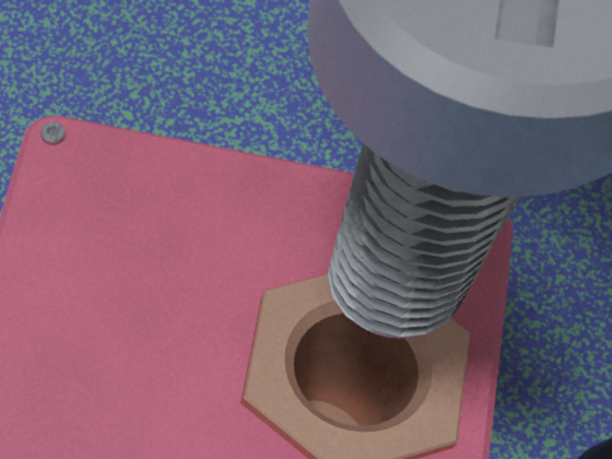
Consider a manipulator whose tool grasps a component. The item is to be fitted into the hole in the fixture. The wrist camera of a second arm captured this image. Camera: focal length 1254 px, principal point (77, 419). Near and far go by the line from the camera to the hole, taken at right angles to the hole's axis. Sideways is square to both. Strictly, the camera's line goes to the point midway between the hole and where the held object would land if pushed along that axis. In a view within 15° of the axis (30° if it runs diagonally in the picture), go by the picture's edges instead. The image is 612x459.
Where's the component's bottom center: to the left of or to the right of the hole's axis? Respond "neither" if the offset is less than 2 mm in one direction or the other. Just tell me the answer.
neither
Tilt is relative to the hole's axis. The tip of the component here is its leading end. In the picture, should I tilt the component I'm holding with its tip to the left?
Yes
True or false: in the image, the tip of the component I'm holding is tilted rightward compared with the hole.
True
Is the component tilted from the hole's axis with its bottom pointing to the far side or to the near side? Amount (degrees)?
far side, 4.6 degrees
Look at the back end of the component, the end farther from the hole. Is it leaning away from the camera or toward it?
Toward it
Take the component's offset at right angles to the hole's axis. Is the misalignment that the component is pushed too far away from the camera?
No
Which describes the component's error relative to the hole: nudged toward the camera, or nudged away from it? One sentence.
It's nudged toward the camera.
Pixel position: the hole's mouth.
(358, 363)
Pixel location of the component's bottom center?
(396, 278)
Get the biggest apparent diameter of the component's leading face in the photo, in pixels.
128 px
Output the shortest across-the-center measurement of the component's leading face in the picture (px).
112 px
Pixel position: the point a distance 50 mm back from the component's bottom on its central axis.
(479, 72)
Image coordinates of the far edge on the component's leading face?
(421, 228)
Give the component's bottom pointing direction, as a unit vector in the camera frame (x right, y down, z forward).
[0.06, 0.33, 0.94]
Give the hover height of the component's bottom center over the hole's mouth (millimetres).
31.3 mm
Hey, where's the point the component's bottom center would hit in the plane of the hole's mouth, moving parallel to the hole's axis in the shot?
(350, 369)
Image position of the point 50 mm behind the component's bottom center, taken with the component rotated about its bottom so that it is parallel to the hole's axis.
(510, 51)
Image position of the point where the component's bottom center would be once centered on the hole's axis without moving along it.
(405, 271)
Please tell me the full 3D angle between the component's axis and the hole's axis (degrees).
5.1 degrees
